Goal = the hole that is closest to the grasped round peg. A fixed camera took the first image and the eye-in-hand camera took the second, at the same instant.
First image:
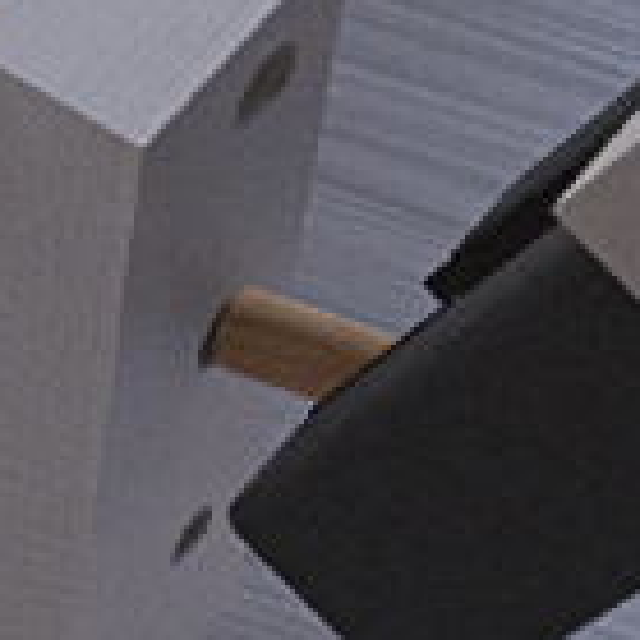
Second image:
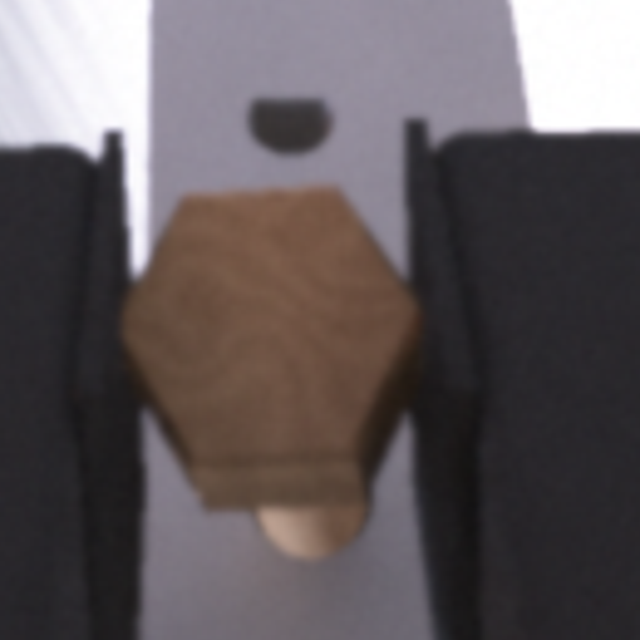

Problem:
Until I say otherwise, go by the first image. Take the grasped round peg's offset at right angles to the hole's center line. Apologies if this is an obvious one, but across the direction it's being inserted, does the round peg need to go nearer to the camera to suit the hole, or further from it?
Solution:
further

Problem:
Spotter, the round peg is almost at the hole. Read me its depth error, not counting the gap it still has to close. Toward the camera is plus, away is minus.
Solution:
+0.6 mm

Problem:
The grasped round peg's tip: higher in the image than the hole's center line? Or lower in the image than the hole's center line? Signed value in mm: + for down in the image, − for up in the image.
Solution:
-0.5

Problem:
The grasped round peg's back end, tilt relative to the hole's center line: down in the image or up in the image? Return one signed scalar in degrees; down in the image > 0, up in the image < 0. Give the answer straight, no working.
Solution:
-10

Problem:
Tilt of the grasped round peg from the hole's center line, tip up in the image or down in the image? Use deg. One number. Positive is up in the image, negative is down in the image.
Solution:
-10

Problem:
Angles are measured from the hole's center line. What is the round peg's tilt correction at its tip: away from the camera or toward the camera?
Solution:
The tip needs 6° toward the camera.
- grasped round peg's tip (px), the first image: x=235, y=327
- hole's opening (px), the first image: x=225, y=328
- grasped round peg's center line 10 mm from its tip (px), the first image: x=349, y=367
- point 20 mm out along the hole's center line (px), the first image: x=442, y=454
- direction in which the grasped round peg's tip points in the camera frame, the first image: [-0.82, -0.35, 0.45]
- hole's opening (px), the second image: x=310, y=493
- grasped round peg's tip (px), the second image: x=311, y=499
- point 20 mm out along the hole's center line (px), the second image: x=306, y=317
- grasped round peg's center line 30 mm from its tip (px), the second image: x=267, y=325
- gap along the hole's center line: 0.8 mm
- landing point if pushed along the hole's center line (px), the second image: x=311, y=505
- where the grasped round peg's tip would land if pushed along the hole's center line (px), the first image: x=226, y=322
